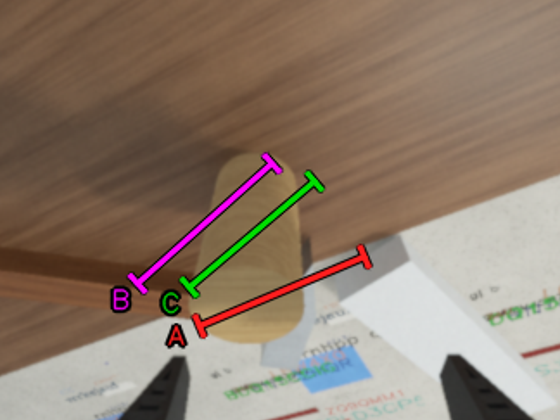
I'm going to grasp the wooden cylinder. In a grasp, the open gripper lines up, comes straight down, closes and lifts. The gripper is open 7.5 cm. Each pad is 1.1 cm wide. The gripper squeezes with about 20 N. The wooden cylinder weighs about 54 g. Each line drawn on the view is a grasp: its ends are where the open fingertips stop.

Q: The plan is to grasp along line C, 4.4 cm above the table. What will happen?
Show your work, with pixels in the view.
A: Open fingertips: (189, 287) and (314, 181)
Way in: clear.
The fingers overlap it by 3.2 cm from their tips.
Width at the pads: 3.8 cm
Once gripped, the pads press on it head-on.
Weight: about 54 g
Center of mass: (252, 237), 0.4 cm horizontally from the middle of where it's gripped
The pads can hold that.
Answer: It's held firmly, and lifts cleanly.
